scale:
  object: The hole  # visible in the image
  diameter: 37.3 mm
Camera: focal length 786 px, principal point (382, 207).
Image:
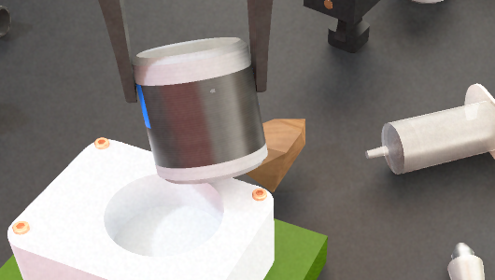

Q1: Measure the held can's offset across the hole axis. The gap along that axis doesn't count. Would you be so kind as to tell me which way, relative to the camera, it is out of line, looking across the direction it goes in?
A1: Away from the camera

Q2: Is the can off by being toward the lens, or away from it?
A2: Away from the lens, 10.3 mm.

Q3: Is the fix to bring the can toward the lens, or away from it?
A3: Toward the lens, 10.3 mm.

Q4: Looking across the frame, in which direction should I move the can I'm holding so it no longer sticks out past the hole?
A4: To the left.

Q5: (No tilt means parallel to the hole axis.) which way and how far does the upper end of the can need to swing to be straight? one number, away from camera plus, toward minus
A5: -28°

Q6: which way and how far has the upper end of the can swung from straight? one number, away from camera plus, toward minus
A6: +28°

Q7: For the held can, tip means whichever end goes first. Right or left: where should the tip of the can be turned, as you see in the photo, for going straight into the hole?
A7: left

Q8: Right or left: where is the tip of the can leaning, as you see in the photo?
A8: right
